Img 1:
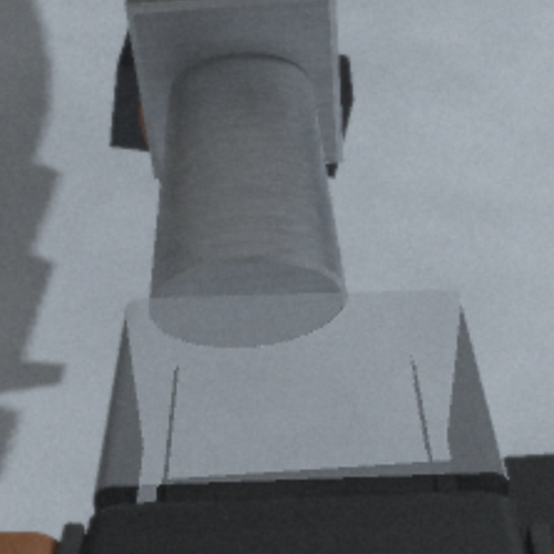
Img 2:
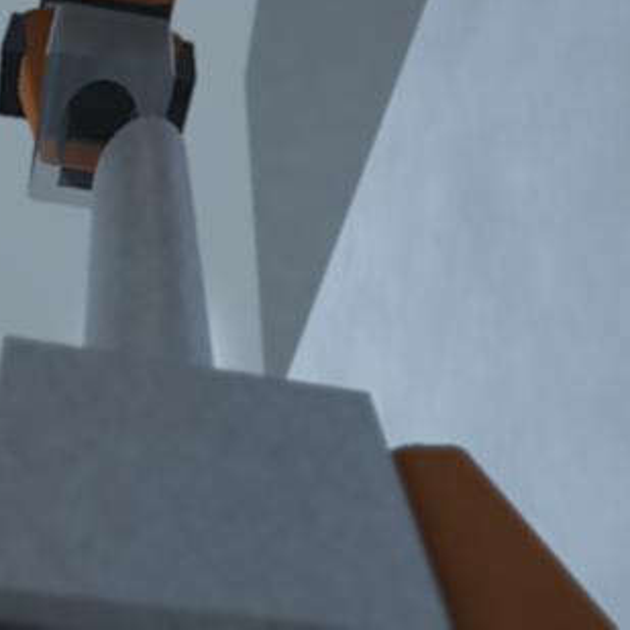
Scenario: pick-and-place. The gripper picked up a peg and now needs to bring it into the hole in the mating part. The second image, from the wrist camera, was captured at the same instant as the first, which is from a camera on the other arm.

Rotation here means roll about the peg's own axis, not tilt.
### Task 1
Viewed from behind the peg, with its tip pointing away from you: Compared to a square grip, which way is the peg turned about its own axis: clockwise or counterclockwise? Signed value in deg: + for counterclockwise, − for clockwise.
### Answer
-13.6
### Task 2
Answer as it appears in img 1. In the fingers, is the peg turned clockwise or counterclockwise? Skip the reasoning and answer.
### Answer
Counterclockwise
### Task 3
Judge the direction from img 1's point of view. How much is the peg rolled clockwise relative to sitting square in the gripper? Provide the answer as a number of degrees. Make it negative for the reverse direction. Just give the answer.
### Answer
-13.6
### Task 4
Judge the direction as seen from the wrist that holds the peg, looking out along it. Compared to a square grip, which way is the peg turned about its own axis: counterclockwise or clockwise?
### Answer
Clockwise
